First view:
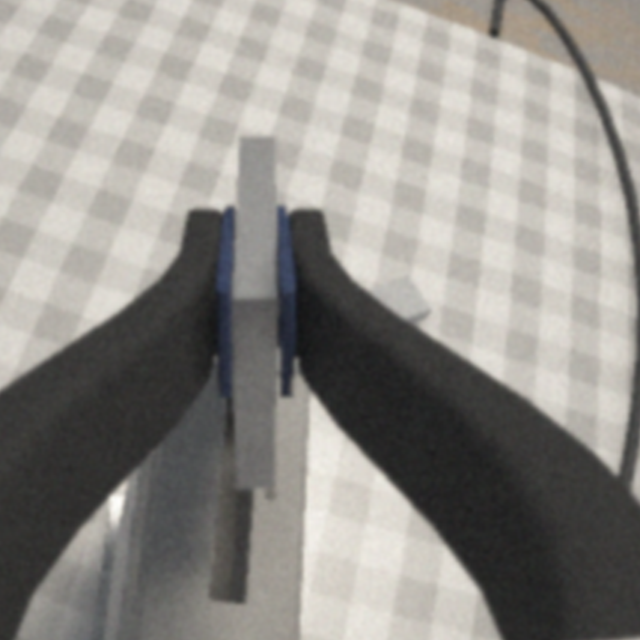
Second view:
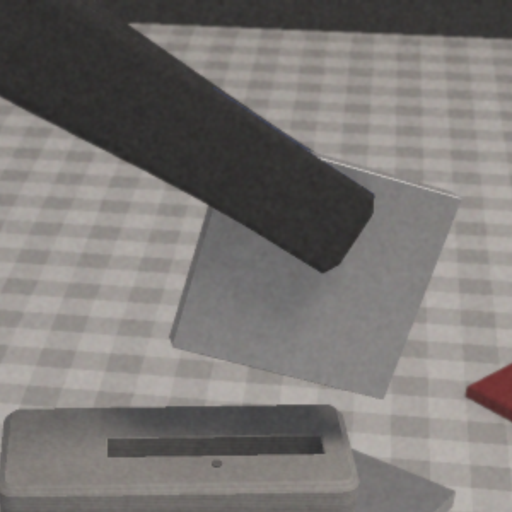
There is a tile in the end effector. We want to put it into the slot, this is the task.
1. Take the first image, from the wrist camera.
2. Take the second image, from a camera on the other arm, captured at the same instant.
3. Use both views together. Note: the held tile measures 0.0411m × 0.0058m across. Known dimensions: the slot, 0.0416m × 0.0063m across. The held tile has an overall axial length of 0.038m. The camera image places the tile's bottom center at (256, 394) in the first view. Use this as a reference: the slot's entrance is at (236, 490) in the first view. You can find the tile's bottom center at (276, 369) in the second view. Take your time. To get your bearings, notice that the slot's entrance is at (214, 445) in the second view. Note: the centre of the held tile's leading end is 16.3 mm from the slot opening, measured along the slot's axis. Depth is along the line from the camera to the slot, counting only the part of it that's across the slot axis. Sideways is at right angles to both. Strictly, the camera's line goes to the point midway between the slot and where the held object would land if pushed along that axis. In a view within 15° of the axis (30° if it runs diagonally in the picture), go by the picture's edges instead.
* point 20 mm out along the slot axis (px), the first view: (261, 443)
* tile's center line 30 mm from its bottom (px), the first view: (256, 249)
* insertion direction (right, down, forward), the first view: [-0.25, 0.59, 0.77]
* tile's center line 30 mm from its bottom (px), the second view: (332, 207)
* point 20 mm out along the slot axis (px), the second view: (219, 354)
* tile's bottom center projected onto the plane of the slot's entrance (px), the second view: (270, 442)
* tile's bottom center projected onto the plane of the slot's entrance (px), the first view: (236, 435)

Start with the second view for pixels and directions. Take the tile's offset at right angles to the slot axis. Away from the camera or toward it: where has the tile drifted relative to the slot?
Away from it

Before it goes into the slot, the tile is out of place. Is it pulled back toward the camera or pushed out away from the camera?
Pushed out

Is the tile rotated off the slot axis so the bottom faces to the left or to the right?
left

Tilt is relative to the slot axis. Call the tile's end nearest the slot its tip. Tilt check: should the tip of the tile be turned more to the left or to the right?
right

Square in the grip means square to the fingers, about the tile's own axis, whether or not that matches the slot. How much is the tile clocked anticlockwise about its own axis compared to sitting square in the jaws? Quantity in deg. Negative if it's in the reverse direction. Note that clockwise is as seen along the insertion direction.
-1

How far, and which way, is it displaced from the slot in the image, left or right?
10.6 mm right

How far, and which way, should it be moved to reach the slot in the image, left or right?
10.6 mm left

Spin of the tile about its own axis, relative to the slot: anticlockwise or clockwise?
anticlockwise

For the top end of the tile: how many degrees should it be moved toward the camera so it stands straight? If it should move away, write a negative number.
+16°
